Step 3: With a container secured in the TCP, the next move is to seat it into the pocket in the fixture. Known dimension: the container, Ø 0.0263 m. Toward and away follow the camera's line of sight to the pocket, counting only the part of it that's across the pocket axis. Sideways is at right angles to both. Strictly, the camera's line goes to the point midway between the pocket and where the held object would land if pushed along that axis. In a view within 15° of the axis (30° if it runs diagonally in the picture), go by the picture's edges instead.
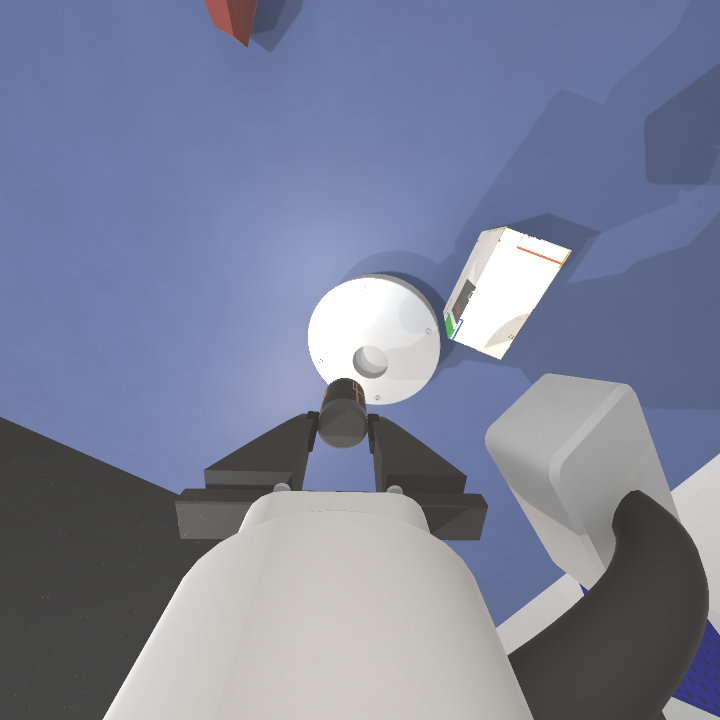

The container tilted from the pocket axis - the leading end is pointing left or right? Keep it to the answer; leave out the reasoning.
left

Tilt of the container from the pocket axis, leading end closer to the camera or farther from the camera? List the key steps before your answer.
Leading end at (344, 395)
30 mm back along its center line: (343, 417)
If it were straight, that would be at (329, 422)
The difference has a component of 9.8 px closer to the camera
At about 1.4 px/mm, that's 9.8 / 1.4 = 7.0 mm
Its back end leans asin(7.0 / 30) = 13° that way, so its leading end points farther from the camera
Final answer: farther

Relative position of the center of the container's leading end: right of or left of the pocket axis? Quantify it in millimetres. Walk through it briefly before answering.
Leading end at (344, 395), pocket at (370, 362)
Gap along the axis ≈ 56.1 mm
Pushed straight in, it lands at (363, 361)
Its miss has a component of 6.2 px left
Scale that way ≈ 1.18 px/mm
Offset = 6.2 / 1.18 = 5.3 mm
Final answer: left, 5.3 mm
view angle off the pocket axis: 27 deg
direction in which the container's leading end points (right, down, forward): [-0.06, -0.28, 0.96]
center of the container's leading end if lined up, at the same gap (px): (352, 397)
